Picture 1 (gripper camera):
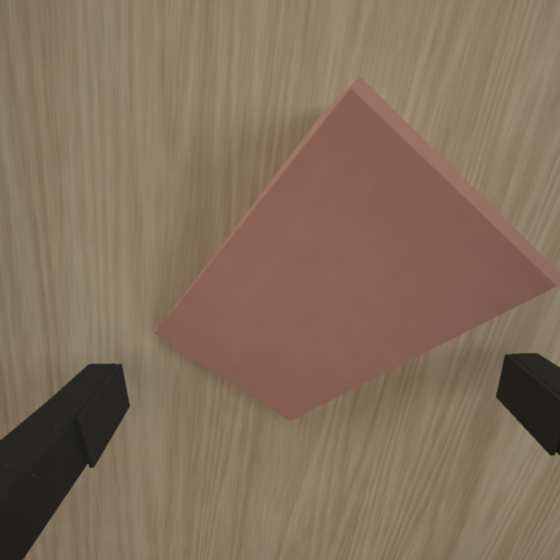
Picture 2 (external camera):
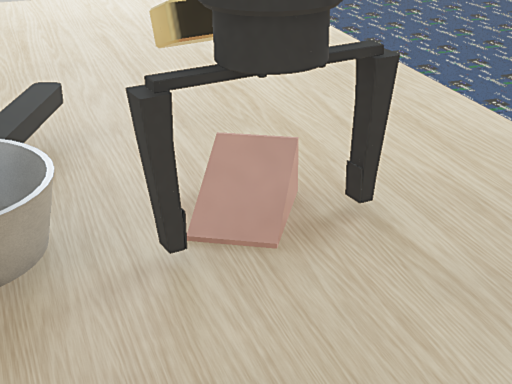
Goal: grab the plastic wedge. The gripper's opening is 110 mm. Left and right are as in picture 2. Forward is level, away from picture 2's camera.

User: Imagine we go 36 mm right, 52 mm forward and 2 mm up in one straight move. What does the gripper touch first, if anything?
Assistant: The plastic wedge
